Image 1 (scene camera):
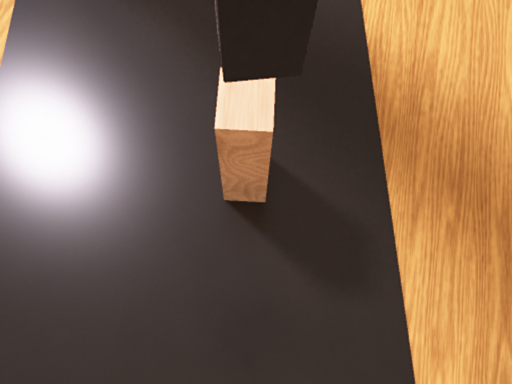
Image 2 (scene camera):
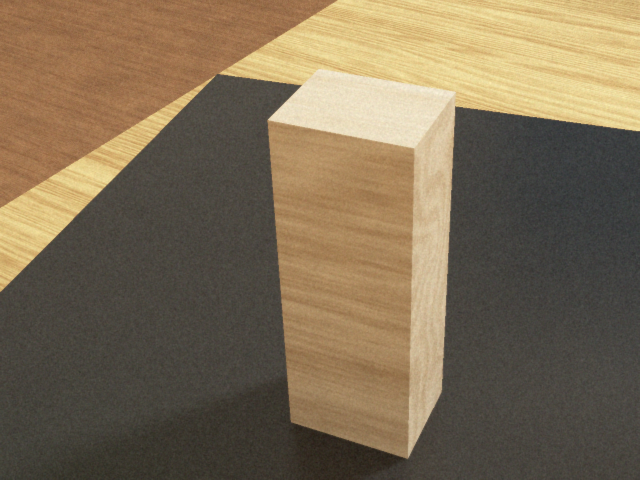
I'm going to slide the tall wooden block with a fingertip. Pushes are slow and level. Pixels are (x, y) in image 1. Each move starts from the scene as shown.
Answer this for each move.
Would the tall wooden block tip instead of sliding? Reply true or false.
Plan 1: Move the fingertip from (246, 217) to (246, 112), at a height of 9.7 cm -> true
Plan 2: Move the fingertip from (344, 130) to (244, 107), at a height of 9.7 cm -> true
